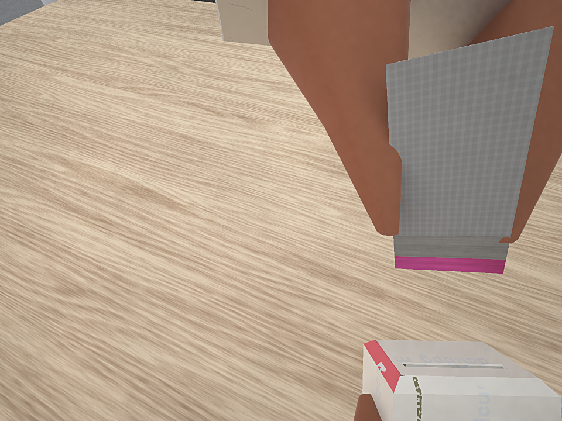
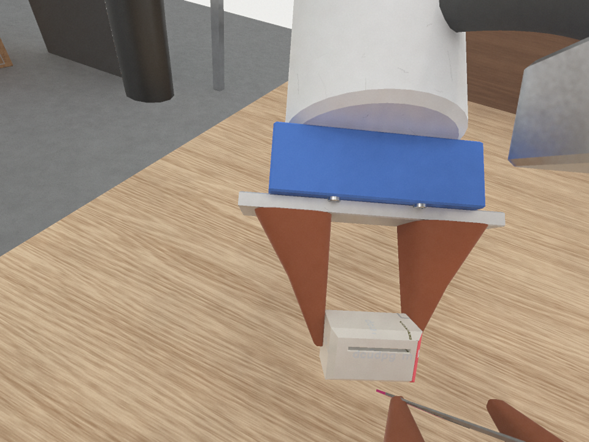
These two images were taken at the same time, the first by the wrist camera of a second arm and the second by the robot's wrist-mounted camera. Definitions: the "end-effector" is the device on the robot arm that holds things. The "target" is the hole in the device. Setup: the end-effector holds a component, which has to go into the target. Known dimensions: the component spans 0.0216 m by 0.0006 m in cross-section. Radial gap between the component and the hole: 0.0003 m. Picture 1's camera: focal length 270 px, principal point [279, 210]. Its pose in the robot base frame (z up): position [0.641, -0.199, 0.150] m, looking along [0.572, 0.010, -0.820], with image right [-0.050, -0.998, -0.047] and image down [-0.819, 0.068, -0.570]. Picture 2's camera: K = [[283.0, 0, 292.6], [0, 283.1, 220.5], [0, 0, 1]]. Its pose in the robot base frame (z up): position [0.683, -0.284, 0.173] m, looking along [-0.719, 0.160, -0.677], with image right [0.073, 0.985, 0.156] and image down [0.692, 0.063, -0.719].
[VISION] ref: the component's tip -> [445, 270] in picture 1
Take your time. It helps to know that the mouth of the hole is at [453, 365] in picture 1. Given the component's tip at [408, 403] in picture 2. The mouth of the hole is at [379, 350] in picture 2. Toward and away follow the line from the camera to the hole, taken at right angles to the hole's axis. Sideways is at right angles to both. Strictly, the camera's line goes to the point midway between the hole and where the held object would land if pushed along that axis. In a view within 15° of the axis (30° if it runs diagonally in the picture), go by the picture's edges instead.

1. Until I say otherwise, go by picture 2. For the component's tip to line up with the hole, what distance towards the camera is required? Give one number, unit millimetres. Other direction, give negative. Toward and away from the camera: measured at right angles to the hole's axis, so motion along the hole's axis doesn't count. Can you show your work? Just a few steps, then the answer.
Picture 2: tip at [408, 403], hole at [379, 350]
Picture 1: tip at [445, 270], hole at [453, 365]
Let g be the gap along the axis, d the offset away from picture 2's camera, and s the offset to the right in picture 2
s ≈ -0.8 mm
In picture 2 it looks 14.8 mm out along the axis: 0.62 g + 0.79 d = 14.8
In picture 1 it looks 19.6 mm out along the axis: 0.9 g + 0.16 d - 0.4 s = 19.6
Solving: g = 21.0 mm, d = 2.2 mm
Answer: 2.2
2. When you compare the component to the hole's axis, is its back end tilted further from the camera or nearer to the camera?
nearer
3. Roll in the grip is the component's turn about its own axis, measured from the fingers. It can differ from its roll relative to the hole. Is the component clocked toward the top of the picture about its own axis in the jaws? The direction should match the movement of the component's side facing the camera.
yes
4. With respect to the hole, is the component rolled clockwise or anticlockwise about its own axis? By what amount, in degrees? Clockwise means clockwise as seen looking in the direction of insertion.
clockwise, 22°
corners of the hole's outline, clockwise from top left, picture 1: [402, 362], [501, 364], [505, 368], [405, 365]
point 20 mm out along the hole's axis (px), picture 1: [455, 276]
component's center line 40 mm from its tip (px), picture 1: [458, 87]
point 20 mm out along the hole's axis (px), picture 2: [405, 393]
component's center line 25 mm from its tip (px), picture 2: [495, 435]
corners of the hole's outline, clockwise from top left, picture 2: [348, 347], [410, 349], [409, 352], [348, 350]
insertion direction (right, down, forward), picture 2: [-0.06, -0.15, 0.99]
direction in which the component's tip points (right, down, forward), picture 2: [-0.34, 0.32, 0.89]
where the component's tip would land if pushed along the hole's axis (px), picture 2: [380, 356]
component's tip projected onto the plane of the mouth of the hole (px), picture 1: [443, 359]
